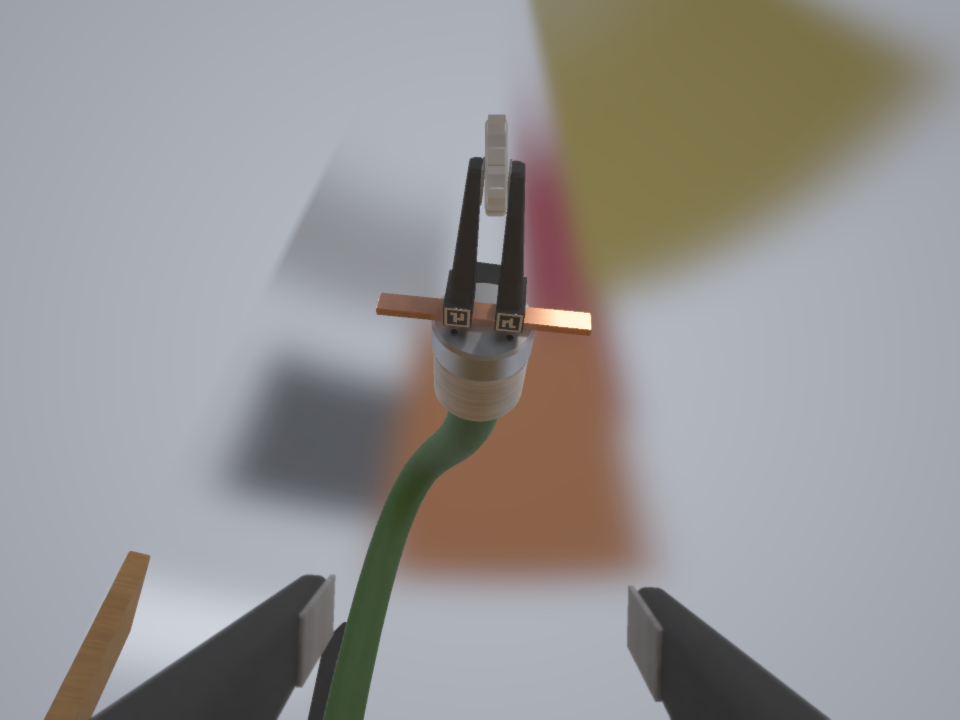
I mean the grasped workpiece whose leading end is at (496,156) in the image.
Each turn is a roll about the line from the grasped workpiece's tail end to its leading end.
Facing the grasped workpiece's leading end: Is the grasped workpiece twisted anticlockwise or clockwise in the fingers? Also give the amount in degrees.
6° anticlockwise
